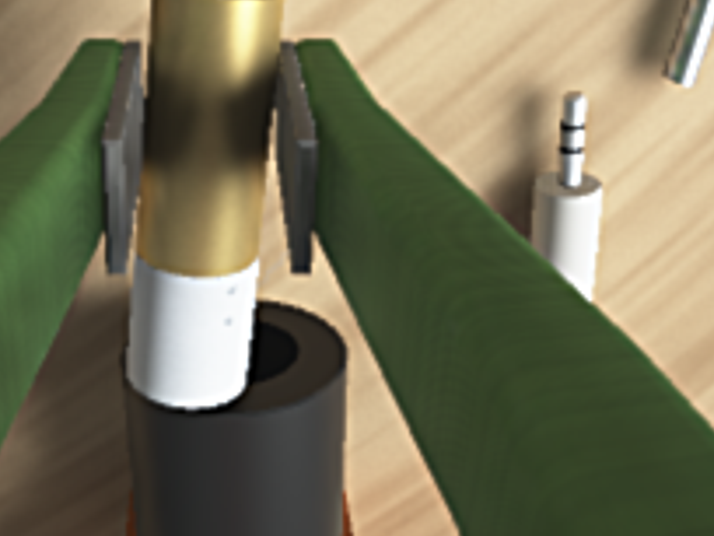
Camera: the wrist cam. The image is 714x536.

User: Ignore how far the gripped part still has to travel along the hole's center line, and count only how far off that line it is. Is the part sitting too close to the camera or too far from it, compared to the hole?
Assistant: Too close
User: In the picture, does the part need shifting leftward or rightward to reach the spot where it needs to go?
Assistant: It needs shifting rightward.
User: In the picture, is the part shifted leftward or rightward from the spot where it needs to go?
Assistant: It's shifted leftward.
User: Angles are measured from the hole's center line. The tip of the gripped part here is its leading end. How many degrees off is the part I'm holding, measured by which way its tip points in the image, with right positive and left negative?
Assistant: -6°
